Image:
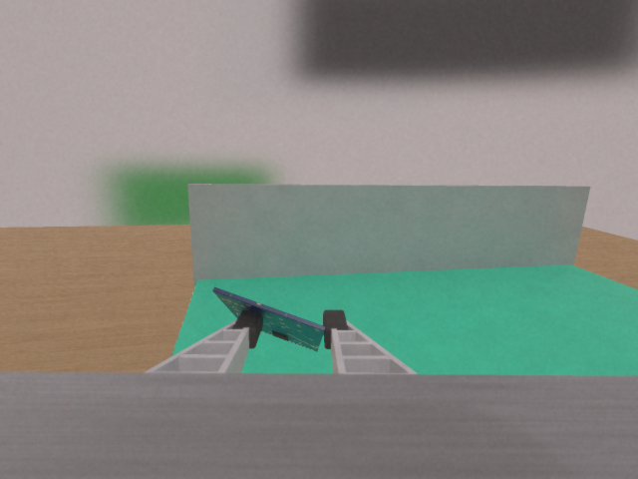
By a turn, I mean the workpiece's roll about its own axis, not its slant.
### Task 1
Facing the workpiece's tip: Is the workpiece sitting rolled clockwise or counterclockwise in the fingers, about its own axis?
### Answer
Counterclockwise
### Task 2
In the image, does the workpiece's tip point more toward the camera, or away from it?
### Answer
Away
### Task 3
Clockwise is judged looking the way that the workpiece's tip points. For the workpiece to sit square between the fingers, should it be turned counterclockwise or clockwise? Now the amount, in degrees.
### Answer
Counterclockwise, 19 degrees
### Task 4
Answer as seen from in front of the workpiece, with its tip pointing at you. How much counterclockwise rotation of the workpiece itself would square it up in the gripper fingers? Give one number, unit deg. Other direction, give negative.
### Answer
-19
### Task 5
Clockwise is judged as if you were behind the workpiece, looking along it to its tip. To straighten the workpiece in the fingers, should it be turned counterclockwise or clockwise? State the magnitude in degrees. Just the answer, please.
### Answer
Counterclockwise, 19 degrees
